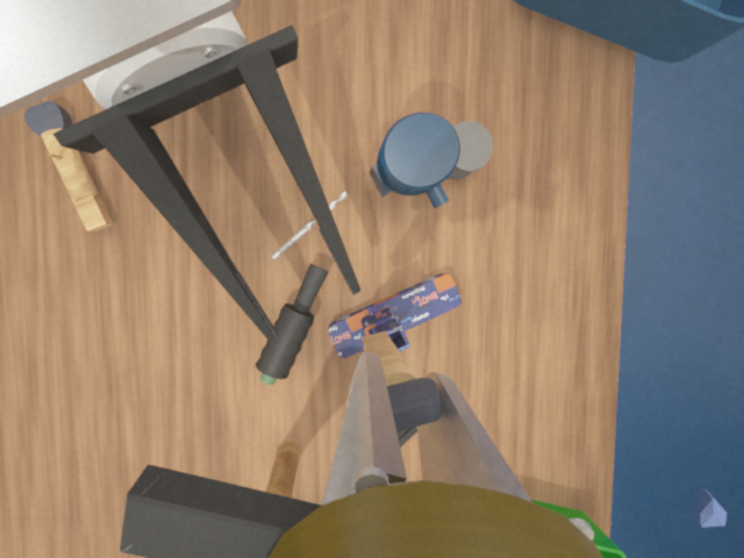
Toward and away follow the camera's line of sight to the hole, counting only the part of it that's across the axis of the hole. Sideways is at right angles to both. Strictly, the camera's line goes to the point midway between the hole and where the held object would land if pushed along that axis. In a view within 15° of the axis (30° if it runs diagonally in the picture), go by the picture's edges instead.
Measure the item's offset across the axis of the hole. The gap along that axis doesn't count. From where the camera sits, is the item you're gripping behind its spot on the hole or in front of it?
In front
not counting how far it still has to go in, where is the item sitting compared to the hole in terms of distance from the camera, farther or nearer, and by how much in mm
nearer, 8 mm
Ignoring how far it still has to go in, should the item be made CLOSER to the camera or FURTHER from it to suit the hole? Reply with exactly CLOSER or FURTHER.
FURTHER
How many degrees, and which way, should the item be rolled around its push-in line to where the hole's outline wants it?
10.4° counterclockwise.
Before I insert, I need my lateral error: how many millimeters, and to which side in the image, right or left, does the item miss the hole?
7 mm, left
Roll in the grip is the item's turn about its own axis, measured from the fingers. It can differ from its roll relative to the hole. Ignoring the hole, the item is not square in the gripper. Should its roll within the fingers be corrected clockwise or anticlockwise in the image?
Clockwise
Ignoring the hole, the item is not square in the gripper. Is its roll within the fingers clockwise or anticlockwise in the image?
Anticlockwise
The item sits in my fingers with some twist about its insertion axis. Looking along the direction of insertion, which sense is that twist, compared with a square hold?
Counterclockwise
